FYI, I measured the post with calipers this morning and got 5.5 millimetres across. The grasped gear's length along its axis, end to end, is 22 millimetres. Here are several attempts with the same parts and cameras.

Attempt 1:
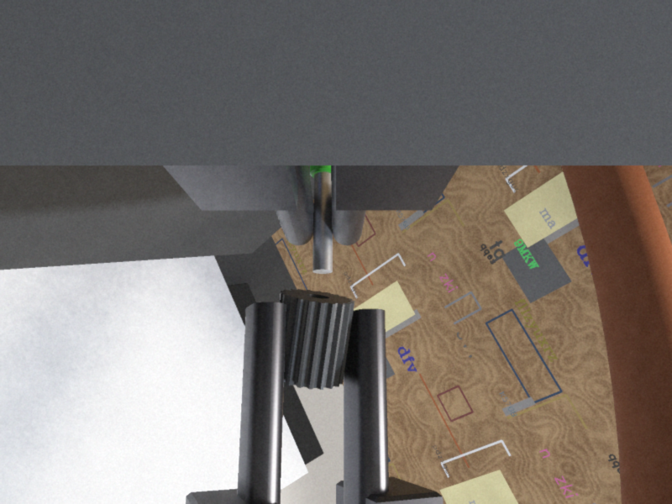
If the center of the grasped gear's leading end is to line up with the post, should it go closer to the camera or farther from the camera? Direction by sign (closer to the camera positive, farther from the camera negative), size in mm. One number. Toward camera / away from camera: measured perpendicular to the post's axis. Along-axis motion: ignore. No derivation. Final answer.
0
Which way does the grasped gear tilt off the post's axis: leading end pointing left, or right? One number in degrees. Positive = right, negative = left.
7.6

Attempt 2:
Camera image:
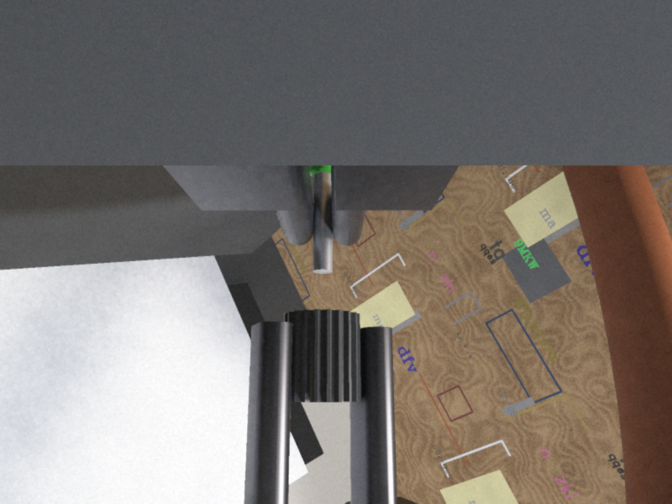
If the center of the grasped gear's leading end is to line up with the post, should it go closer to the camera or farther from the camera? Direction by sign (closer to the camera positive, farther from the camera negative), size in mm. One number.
0
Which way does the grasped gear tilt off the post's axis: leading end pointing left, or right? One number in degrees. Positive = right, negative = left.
0.0

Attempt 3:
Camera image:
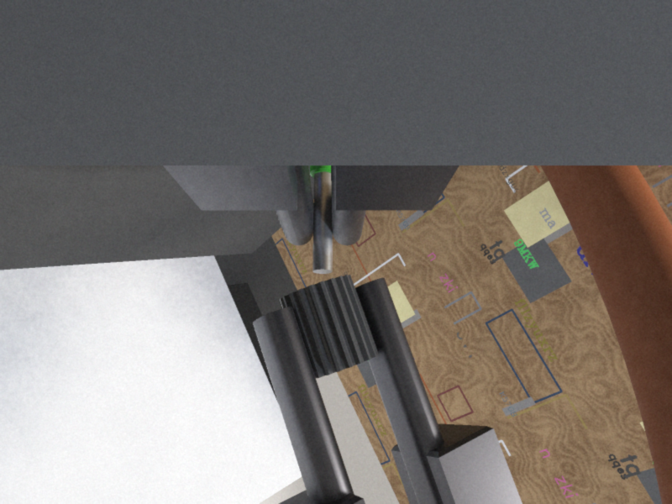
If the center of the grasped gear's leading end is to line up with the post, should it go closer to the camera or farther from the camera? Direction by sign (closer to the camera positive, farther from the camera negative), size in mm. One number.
-1
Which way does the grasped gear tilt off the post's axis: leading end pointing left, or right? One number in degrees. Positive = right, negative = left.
-19.4

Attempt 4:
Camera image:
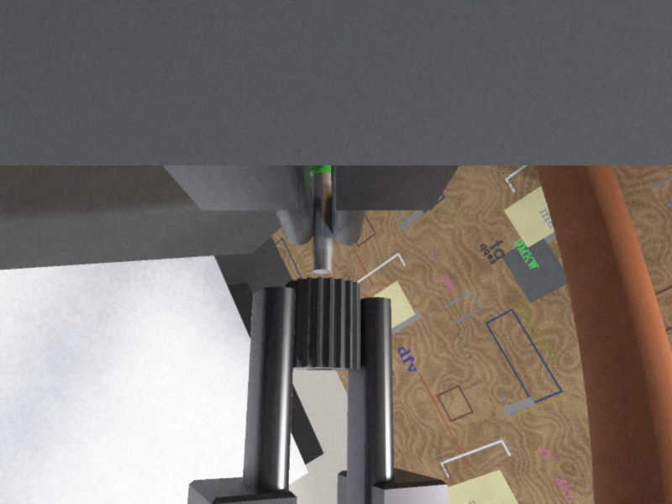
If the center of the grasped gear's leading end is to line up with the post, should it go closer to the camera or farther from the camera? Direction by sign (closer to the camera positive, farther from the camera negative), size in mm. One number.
0
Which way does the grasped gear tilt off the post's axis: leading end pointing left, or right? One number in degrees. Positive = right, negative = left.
0.7

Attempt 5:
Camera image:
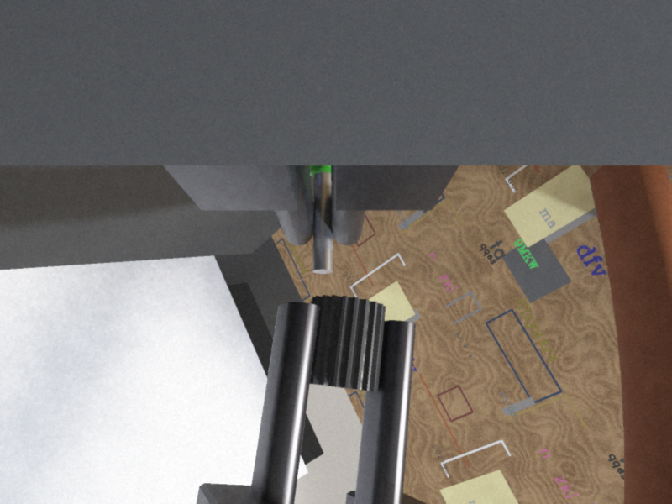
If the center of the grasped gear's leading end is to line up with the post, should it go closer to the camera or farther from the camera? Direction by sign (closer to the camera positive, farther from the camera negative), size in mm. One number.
1
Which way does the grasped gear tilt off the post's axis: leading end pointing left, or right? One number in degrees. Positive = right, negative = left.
6.8

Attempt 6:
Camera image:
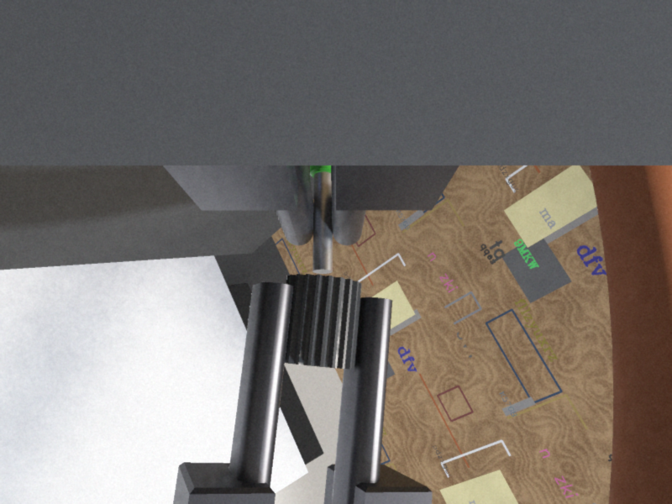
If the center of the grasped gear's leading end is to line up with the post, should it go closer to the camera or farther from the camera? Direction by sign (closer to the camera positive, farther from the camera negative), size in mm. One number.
-2
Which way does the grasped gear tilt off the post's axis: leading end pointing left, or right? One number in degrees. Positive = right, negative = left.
5.4

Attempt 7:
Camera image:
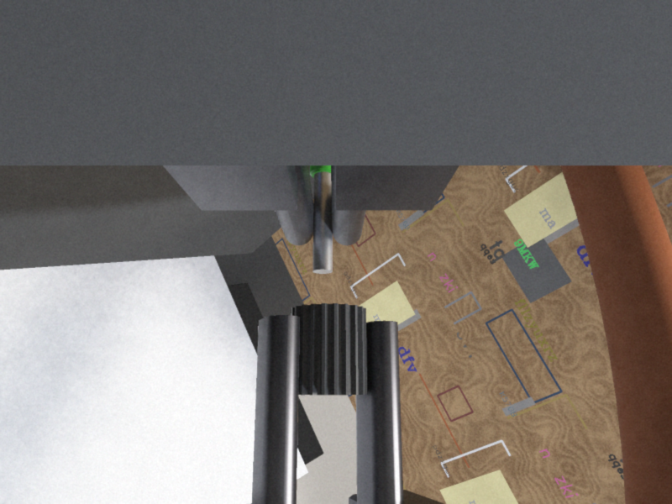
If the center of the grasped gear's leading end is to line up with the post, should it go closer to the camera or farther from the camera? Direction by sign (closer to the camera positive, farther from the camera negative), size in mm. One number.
1
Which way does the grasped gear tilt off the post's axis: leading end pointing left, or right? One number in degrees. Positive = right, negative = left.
0.0

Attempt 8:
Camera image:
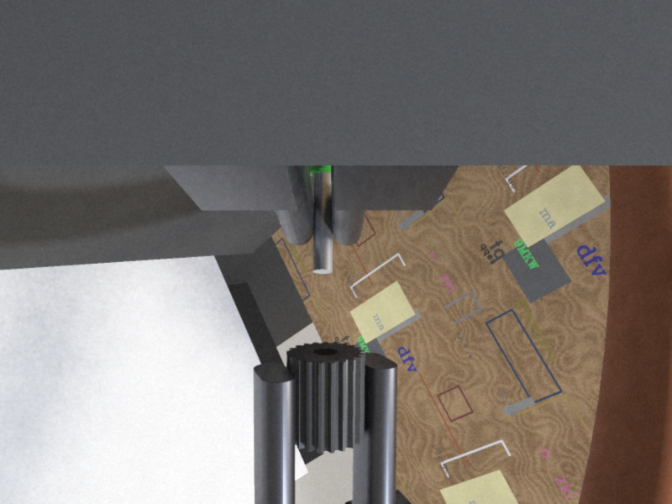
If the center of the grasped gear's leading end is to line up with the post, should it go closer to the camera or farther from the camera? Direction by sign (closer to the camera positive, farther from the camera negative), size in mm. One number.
-2
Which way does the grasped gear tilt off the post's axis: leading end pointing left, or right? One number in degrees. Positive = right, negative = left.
-0.1
